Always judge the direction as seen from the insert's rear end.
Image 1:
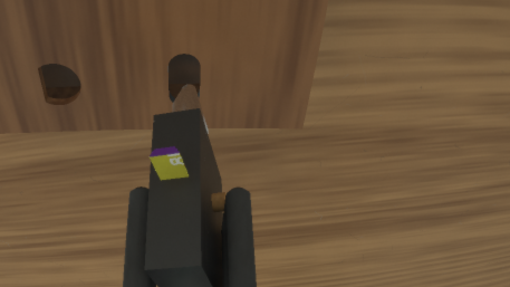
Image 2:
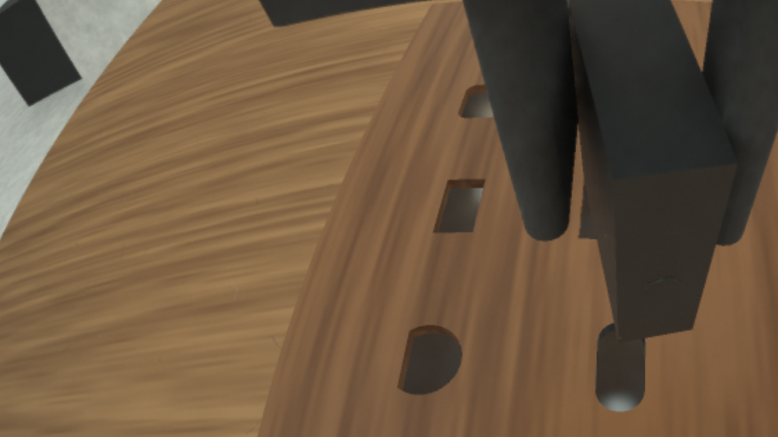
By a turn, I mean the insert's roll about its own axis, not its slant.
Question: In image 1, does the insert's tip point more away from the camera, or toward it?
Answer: Away

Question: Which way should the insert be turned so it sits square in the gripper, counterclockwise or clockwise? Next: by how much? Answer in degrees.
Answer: 13 degrees clockwise

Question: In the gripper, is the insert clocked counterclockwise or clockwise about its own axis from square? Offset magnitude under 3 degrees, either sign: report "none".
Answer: Counterclockwise
